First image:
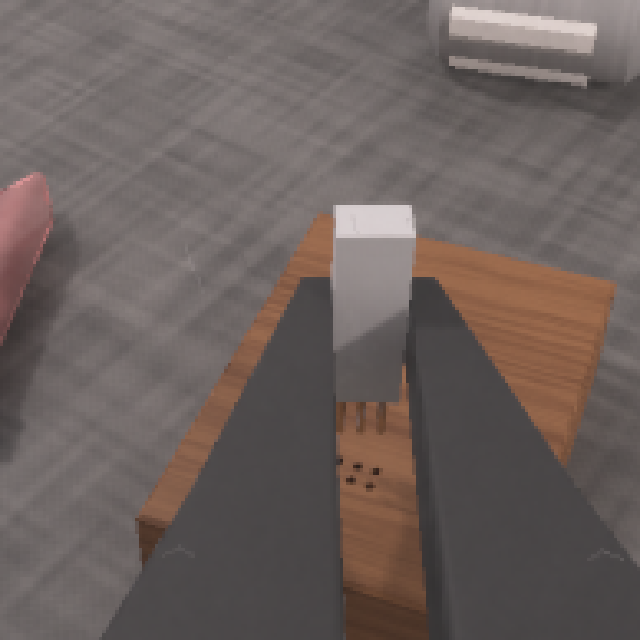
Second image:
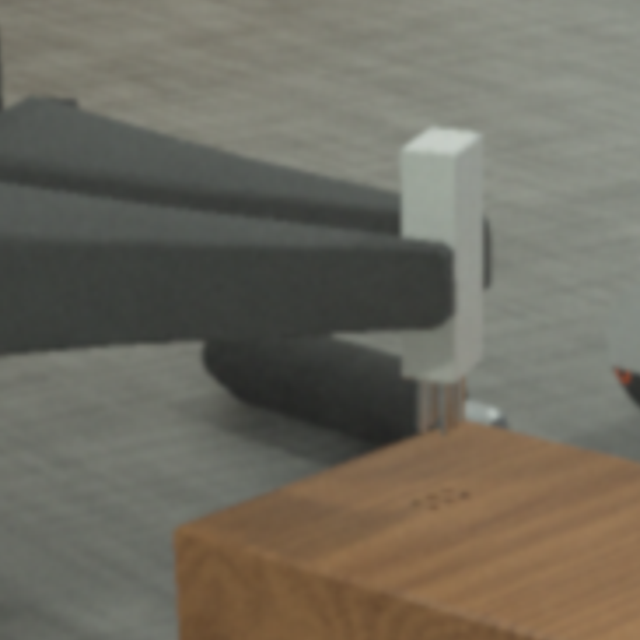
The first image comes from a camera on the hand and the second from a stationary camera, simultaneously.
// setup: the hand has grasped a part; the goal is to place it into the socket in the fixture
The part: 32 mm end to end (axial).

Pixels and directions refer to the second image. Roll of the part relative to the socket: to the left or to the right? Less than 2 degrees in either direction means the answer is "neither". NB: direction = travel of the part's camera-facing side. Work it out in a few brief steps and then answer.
Across its tip, its midline runs from (428, 424) to (456, 427)
Matched to the socket, that would run from (431, 422) to (453, 429)
So it's rolled about 21° to the right
Final answer: right
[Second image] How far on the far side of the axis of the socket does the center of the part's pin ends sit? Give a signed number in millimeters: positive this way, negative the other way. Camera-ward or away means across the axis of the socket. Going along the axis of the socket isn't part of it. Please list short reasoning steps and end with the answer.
The second image: tip at (442, 426), socket at (440, 498)
The first image: tip at (360, 424), socket at (354, 472)
Let g be the gap along the axis, d the offset away from the second image's camera, and s the offset to the right in the second image
s ≈ 0.5 mm
In the second image it looks 7.8 mm out along the axis: 0.95 g + 0.32 d = 7.8
In the first image it looks 0.5 mm across the axis (right is positive): -0.91 d - 0.42 s = 0.5
Solving: g = 8.5 mm, d = -0.8 mm
Final answer: -0.8
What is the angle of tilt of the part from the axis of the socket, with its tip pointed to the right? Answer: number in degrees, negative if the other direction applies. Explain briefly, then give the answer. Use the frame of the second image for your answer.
Tip at (442, 426)
30 mm back along its center line: (442, 158)
If it were straight, that would be at (431, 156)
The difference has a component of 10.2 px to the right
At about 9.39 px/mm, that's 10.2 / 9.39 = 1.1 mm
Its rear end leans asin(1.1 / 30) = 2° that way, so its tip points to the left
Final answer: -2
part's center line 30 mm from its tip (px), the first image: (373, 234)
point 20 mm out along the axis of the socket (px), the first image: (359, 364)
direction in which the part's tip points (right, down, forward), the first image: [0.01, 0.76, 0.65]
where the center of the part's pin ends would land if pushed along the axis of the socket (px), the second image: (445, 500)
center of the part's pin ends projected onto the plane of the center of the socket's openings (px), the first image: (357, 468)
